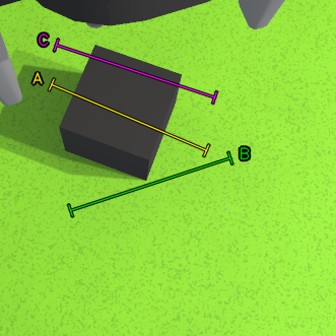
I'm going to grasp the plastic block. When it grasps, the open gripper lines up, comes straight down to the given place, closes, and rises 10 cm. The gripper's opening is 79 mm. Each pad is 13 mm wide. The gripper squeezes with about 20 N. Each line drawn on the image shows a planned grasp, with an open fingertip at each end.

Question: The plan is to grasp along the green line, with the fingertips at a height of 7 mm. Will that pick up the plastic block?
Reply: No.
